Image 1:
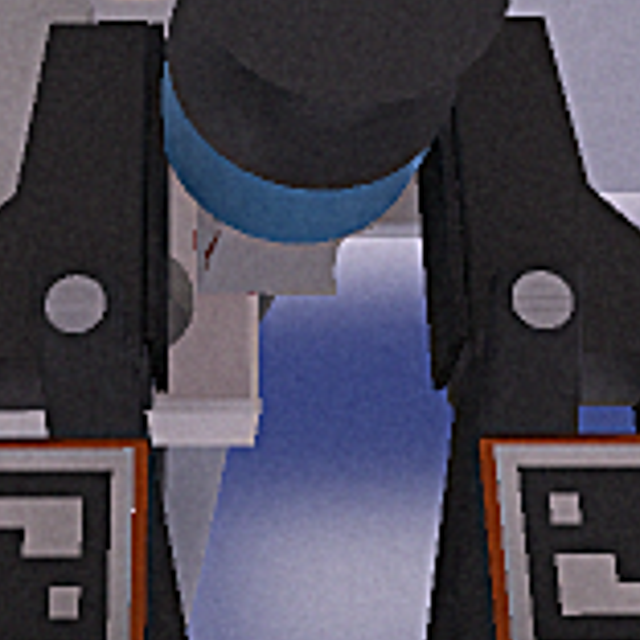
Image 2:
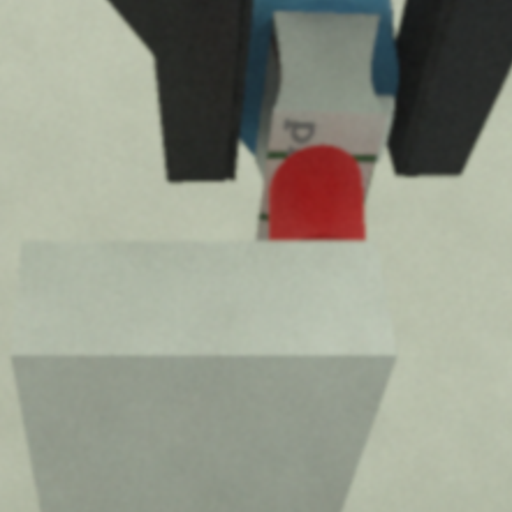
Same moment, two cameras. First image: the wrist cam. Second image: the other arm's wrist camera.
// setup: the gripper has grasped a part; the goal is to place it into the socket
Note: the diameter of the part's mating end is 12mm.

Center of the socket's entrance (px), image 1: (136, 300)
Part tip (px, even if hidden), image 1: (248, 245)
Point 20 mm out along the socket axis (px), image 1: (131, 239)
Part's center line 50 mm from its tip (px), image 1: (317, 40)
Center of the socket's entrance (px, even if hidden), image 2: (220, 338)
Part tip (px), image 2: (317, 272)
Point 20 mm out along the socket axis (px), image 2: (214, 222)
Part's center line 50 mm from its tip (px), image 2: (310, 30)
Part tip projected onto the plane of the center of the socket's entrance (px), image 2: (327, 351)
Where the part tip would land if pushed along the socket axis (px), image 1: (243, 285)
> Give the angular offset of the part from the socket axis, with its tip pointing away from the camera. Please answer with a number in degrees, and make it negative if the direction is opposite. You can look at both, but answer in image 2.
1
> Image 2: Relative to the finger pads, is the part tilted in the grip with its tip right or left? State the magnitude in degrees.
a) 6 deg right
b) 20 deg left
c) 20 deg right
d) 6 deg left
d
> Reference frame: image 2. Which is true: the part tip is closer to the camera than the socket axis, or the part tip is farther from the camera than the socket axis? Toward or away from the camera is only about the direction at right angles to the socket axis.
Farther
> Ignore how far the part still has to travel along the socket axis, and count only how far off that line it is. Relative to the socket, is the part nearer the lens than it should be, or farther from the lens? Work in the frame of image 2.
Farther
